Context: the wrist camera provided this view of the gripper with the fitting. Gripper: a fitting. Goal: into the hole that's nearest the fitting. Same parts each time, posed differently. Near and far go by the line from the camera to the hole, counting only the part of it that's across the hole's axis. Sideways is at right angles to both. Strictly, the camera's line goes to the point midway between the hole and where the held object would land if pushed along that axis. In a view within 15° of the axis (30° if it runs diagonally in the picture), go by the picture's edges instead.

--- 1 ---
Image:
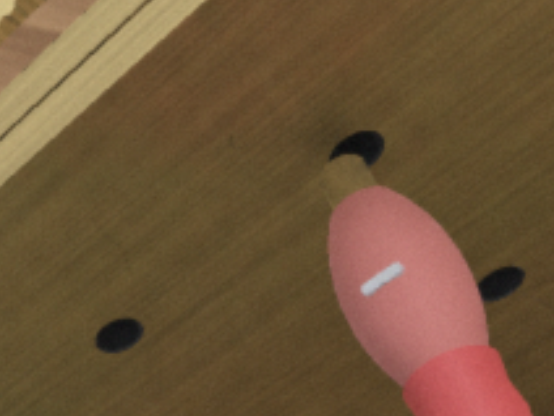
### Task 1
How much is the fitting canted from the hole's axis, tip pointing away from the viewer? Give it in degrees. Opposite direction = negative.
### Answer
-1
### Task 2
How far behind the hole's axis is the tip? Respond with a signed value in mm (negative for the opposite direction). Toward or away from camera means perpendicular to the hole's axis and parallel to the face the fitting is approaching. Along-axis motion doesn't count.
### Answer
-2.2
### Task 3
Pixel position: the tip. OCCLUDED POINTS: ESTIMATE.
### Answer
[341, 171]
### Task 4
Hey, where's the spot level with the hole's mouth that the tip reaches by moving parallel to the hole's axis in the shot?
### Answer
[329, 150]

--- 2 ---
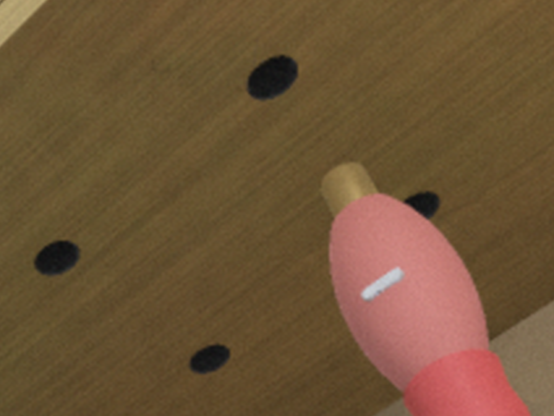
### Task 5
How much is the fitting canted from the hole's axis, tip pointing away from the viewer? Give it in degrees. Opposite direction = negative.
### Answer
0
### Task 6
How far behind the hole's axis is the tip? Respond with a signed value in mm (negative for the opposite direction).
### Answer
-0.3
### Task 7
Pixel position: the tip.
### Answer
[342, 179]
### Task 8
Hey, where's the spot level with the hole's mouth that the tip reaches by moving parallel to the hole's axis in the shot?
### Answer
[282, 68]

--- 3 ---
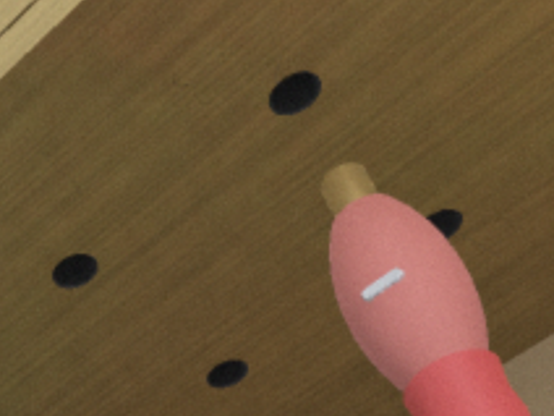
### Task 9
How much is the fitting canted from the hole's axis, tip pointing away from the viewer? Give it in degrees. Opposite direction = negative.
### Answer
-1
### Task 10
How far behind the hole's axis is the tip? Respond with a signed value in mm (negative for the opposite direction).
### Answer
-1.3
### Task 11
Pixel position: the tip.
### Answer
[342, 179]
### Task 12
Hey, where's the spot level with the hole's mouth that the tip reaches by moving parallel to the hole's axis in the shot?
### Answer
[293, 83]

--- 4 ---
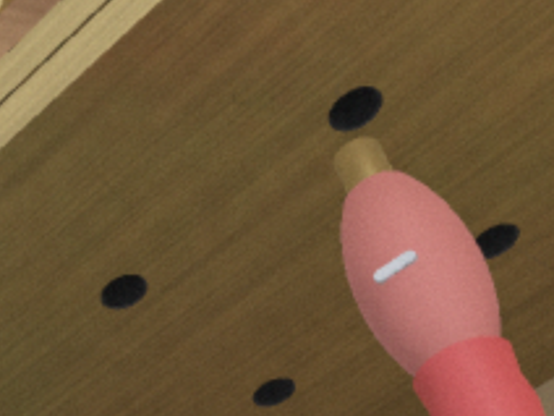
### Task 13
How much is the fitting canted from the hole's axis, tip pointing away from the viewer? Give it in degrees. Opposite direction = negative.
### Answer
-2
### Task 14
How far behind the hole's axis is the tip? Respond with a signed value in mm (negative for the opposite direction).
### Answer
-4.6
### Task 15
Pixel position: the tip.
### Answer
[356, 154]
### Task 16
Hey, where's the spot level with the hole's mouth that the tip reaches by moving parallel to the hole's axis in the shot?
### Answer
[320, 90]

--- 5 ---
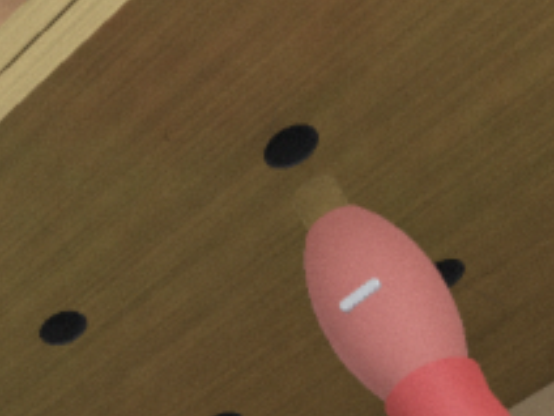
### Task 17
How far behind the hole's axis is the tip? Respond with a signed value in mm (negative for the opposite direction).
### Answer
+1.2
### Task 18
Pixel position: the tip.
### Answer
[314, 192]
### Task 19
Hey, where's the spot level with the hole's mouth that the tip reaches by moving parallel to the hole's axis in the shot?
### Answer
[294, 155]

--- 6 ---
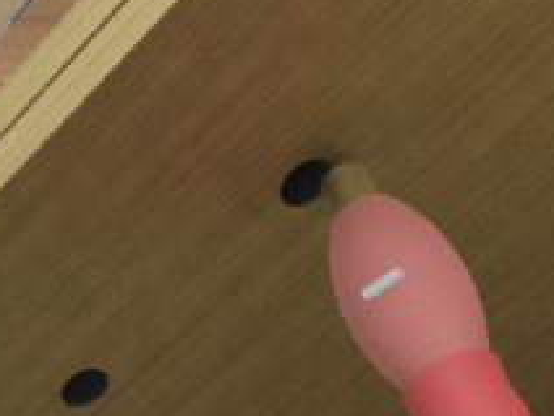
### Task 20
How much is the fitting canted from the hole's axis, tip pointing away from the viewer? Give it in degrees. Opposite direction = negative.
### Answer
-1
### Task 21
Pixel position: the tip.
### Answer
[342, 179]
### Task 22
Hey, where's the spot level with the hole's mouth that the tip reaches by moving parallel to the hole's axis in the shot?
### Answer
[335, 171]

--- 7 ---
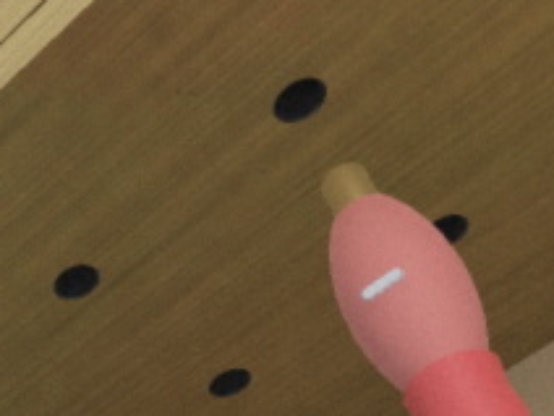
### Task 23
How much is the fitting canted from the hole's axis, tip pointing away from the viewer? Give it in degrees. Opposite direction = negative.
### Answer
0
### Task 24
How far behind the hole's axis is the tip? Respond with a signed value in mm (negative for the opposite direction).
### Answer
0.0
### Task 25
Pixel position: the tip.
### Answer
[342, 179]
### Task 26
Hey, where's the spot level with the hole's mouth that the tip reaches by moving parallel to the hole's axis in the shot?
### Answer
[299, 100]

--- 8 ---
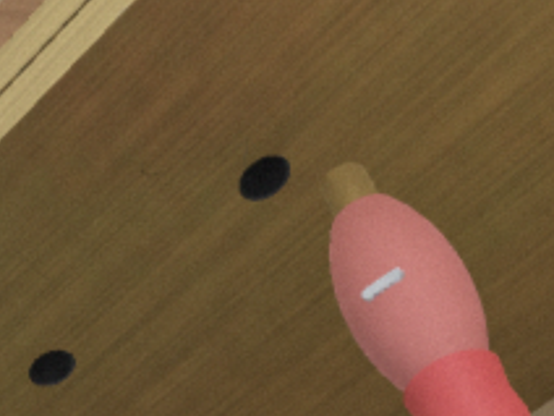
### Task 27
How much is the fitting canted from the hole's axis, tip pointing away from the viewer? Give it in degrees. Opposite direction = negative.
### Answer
-3
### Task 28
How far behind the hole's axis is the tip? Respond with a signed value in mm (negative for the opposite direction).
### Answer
-0.7
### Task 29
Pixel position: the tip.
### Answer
[342, 179]
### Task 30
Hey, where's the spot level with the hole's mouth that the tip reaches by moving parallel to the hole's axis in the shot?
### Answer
[312, 137]
